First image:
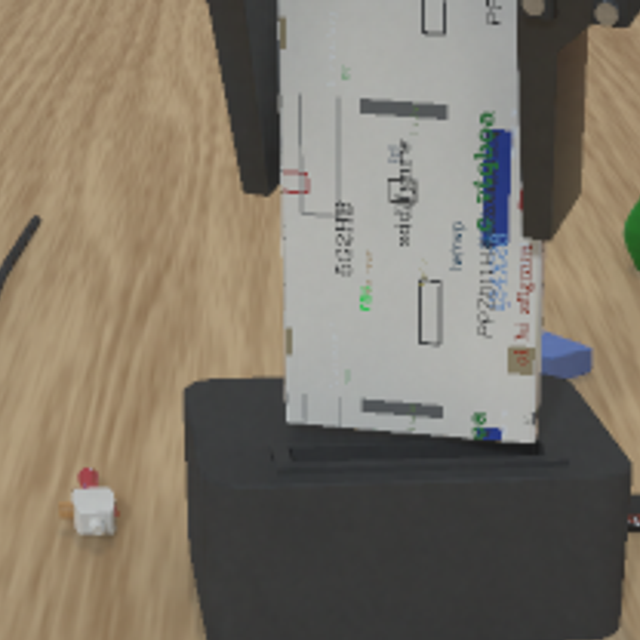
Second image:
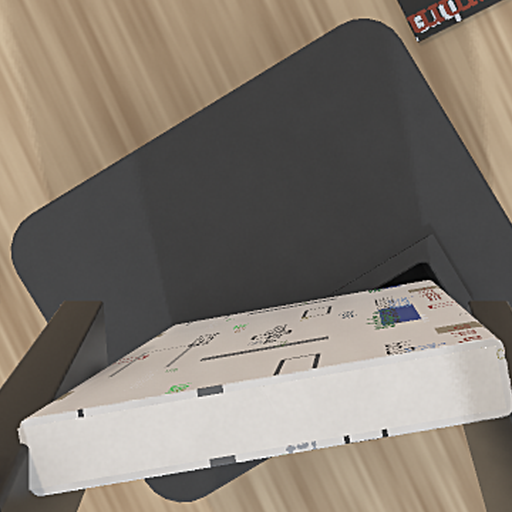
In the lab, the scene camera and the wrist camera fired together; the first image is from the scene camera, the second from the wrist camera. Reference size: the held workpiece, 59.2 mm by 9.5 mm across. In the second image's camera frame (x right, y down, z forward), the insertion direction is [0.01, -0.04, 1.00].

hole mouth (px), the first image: (419, 450)
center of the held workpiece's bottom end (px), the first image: (412, 427)
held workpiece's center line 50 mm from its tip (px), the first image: (414, 212)
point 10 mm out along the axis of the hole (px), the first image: (419, 409)
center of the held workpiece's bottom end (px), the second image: (305, 323)
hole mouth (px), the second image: (322, 347)
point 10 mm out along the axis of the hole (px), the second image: (322, 355)
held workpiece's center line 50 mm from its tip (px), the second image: (290, 356)
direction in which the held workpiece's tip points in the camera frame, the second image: [0.04, -0.01, 1.00]
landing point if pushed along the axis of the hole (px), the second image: (305, 321)
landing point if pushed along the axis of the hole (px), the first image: (412, 439)

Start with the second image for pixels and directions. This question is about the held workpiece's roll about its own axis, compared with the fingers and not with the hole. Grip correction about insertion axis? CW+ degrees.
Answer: +10°

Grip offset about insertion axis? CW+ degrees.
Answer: -10°

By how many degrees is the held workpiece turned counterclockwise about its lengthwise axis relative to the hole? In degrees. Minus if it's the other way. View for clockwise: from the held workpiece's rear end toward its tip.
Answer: -21

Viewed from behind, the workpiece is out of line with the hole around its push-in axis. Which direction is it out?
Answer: Clockwise

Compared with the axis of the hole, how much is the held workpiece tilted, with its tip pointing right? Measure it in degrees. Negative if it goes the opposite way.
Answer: 1

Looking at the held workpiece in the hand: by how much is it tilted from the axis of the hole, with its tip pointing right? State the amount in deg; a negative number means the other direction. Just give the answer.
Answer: 1

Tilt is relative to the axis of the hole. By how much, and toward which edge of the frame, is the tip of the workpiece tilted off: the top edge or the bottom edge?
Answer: 2° toward the bottom edge

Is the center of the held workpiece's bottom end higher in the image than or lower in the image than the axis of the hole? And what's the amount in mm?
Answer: higher, 5.8 mm

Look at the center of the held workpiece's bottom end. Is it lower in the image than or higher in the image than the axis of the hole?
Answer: higher
